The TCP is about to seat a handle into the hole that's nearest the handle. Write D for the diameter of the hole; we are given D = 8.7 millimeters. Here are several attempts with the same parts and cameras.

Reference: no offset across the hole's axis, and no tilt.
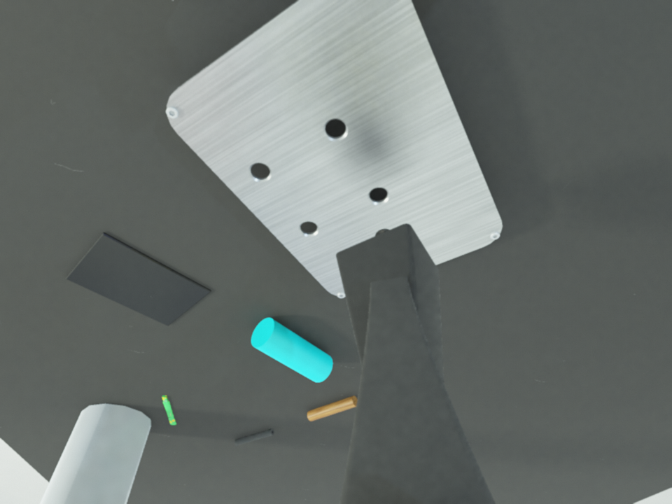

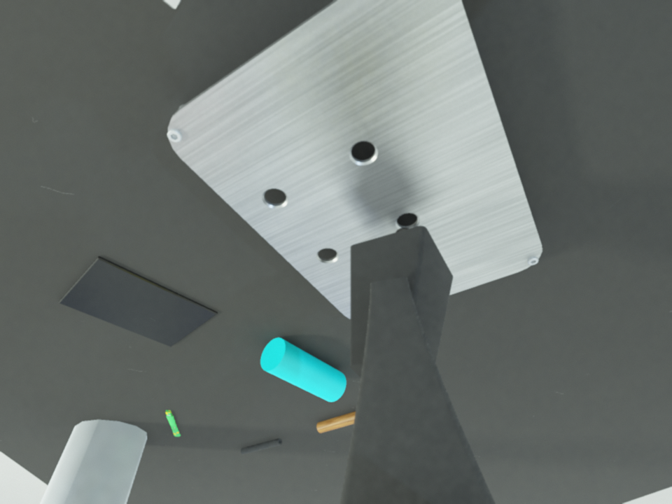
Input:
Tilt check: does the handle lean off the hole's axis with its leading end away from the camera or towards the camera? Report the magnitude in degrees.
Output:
Away, 4°

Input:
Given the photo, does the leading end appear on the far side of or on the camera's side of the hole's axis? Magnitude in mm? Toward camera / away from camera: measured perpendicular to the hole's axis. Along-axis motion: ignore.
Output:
Far side, 2.9 mm

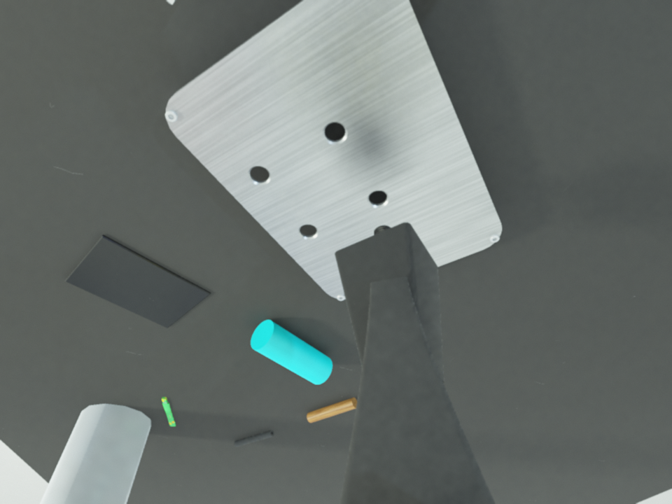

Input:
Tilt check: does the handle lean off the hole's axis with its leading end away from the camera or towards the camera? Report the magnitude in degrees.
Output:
Towards, 3°

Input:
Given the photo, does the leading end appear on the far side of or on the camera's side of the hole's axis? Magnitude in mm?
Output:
Camera's side, 3.0 mm
